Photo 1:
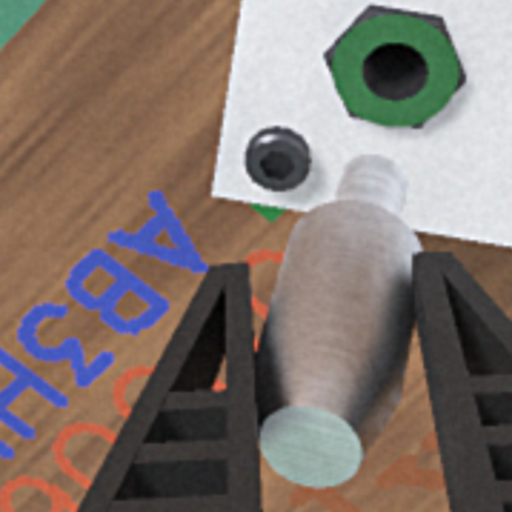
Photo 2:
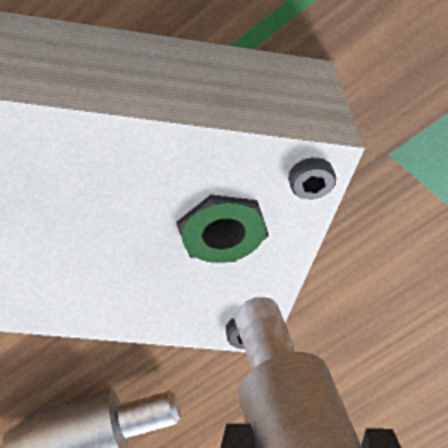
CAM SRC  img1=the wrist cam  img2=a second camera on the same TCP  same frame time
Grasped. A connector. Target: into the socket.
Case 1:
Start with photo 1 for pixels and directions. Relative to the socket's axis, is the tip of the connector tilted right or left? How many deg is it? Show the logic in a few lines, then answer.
Tip at (375, 176)
30 mm back along its center line: (314, 430)
If it were straight, that would be at (372, 415)
The difference has a component of 58.8 px left
At about 15.02 px/mm, that's 58.8 / 15.02 = 3.9 mm
Its rear end leans asin(3.9 / 30) = 7° that way, so its tip points right
So: right, 7°
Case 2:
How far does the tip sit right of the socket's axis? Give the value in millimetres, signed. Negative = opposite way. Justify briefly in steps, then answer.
Tip at (375, 176), socket at (395, 71)
Gap along the axis ≈ 14.0 mm
Pushed straight in, it lands at (376, 94)
Its miss has a component of 18.9 px left
Scale that way ≈ 11.24 px/mm
Offset = 18.9 / 11.24 = 1.7 mm
So: -1.7
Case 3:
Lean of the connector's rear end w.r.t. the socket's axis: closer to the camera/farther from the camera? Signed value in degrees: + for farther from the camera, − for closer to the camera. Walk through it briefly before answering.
Tip at (375, 176)
30 mm back along its center line: (314, 430)
If it were straight, that would be at (372, 415)
The difference has a component of 19.4 px farther from the camera
At about 12.26 px/mm, that's 19.4 / 12.26 = 1.6 mm
Its rear end leans asin(1.6 / 30) = 3° that way, so its tip points closer to the camera
So: 3
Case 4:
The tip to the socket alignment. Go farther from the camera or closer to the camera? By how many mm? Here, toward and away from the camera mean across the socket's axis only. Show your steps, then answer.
Photo 1: tip at (375, 176), socket at (395, 71)
Photo 2: tip at (254, 308), socket at (223, 233)
Let g be the gap along the axis, d the offset away from photo 1's camera, and s the offset to the right in photo 1
s ≈ -1.7 mm
In photo 1 it looks 8.6 mm out along the axis: 0.47 g + 0.88 d + 0.01 s = 8.6
In photo 2 it looks 9.1 mm out along the axis: 0.74 g - 0.65 d - 0.15 s = 9.1
Solving: g = 14.0 mm, d = 2.3 mm
So: closer, 2.3 mm
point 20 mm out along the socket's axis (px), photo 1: (396, 192)
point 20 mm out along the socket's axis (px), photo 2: (246, 364)
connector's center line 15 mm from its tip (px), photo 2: (295, 416)
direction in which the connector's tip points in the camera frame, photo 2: [-0.22, -0.48, 0.85]
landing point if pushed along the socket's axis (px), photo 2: (238, 221)
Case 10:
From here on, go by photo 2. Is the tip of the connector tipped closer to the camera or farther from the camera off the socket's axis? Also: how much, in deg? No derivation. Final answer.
farther, 1°
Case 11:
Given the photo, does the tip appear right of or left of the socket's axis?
right
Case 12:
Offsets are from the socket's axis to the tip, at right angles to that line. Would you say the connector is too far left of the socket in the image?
No
